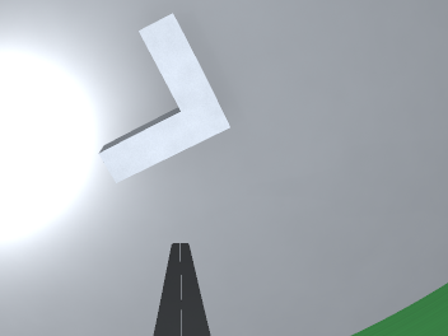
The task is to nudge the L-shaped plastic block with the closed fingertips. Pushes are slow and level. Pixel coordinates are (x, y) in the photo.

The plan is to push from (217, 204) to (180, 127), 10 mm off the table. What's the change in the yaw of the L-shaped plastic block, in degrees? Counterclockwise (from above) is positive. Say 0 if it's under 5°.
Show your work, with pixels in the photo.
In the photo, it goes mostly up.
The center of mass is at (169, 107).
The push's line passes through the center of mass.
Pushing up, through the center of mass, slides it with almost no turn.
Answer: 0
